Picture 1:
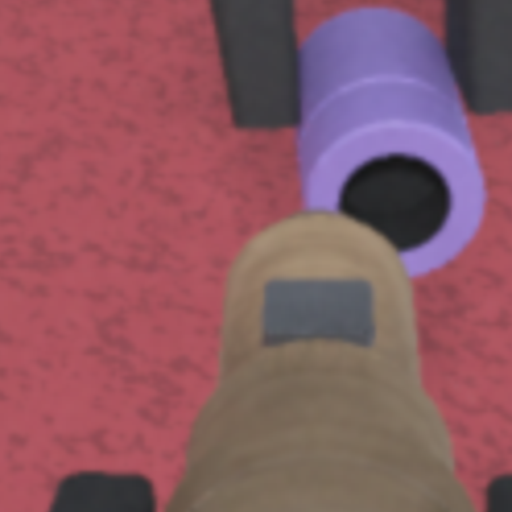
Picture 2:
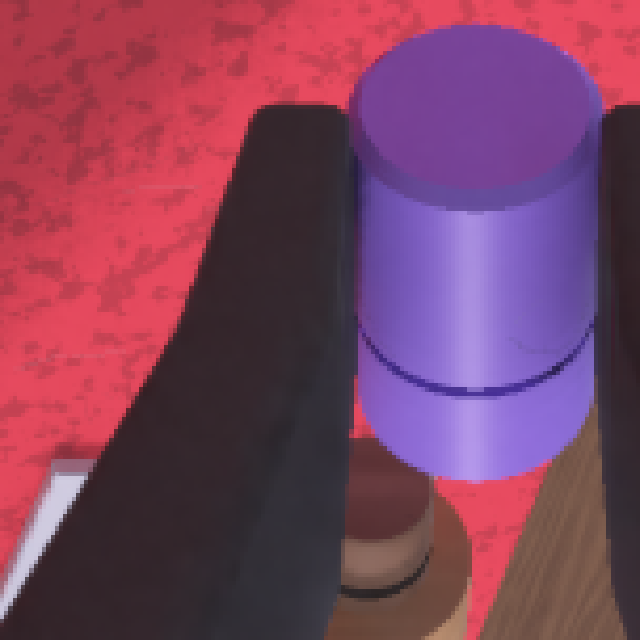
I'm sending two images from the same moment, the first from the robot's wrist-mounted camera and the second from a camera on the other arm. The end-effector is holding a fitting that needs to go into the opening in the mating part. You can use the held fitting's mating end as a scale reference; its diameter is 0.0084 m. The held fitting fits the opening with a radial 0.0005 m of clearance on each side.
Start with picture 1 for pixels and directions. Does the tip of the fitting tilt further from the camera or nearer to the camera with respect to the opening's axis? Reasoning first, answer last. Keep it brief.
If it were straight, the fitting would be seen about 31° from end-on
It's seen about 29° from end-on
Its back end leans 31 - 29 = 2° nearer to the camera, so its tip points further from the camera
Final answer: further

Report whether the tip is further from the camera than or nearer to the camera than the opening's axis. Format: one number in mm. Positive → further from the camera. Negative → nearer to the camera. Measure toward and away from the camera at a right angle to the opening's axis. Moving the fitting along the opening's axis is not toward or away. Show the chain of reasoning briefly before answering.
Picture 1: tip at (317, 254), opening at (394, 203)
Picture 2: tip at (370, 487), opening at (475, 383)
Let g be the gap along the axis, d the offset away from picture 1's camera, and s the offset to the right in picture 1
s ≈ -6.7 mm
In picture 1 it looks 2.7 mm out along the axis: 0.49 g + 0.87 d + 0.04 s = 2.7
In picture 2 it looks 6.3 mm out along the axis: 0.63 g - 0.78 d + 0.08 s = 6.3
Solving: g = 8.9 mm, d = -1.6 mm
Final answer: -1.6

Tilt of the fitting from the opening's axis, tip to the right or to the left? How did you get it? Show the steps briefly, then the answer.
Tip at (317, 254)
30 mm back along its center line: (319, 479)
If it were straight, that would be at (347, 490)
The difference has a component of 25.8 px to the left
At about 15.59 px/mm, that's 25.8 / 15.59 = 1.7 mm
Its back end leans asin(1.7 / 30) = 3° that way, so its tip points to the right
Final answer: right
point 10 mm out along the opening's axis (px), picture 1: (407, 266)
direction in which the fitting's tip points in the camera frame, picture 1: [0.03, -0.40, 0.91]
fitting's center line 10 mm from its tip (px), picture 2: (365, 586)
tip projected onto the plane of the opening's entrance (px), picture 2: (367, 396)
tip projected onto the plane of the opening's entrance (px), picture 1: (310, 198)

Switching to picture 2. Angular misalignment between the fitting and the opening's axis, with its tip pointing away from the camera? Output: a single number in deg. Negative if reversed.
2
